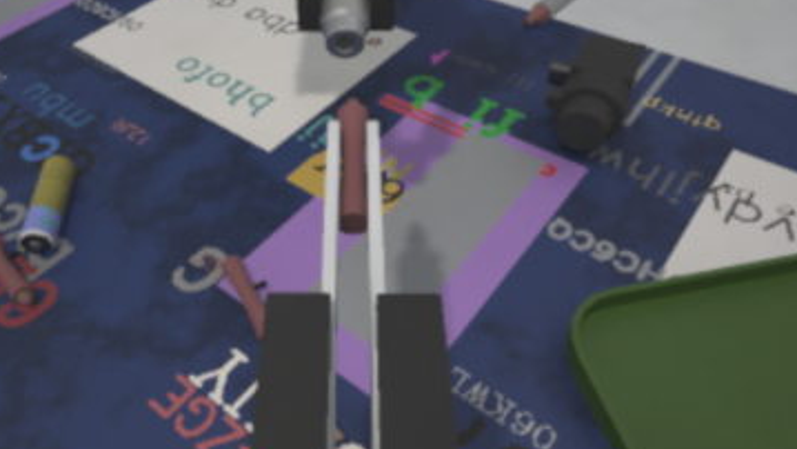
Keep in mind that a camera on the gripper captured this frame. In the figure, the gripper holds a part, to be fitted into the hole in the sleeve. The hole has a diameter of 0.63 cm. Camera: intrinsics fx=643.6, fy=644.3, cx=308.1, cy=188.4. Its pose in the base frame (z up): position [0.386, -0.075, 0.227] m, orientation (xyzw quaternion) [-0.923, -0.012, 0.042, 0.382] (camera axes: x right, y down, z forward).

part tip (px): (352, 101)
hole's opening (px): (345, 44)
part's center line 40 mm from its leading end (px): (353, 208)
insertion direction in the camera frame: [0.04, -0.81, 0.59]
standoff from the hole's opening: 21 mm
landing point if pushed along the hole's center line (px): (353, 53)
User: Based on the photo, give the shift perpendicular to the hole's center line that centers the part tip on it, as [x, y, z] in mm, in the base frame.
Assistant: [-2.4, -0.6, 3.7]
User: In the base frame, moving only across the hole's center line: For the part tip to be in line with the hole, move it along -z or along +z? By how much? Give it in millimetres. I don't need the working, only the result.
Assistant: +z, 4 mm
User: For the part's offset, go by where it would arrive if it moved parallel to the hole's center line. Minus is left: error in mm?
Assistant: 3 mm
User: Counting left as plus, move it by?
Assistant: 3 mm
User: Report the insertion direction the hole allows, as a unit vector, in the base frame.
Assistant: [0.00, 0.99, 0.16]
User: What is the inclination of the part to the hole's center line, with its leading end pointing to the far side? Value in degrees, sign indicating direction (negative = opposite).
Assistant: 4
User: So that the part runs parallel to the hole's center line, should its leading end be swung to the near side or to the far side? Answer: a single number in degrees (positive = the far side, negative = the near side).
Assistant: -4
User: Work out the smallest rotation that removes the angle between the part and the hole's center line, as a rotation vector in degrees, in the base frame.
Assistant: [4, 0, 0]
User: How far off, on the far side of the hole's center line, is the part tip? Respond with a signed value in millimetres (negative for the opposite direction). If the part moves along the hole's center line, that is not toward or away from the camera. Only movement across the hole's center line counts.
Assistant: 4
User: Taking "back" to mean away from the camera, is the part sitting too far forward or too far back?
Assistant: too far back
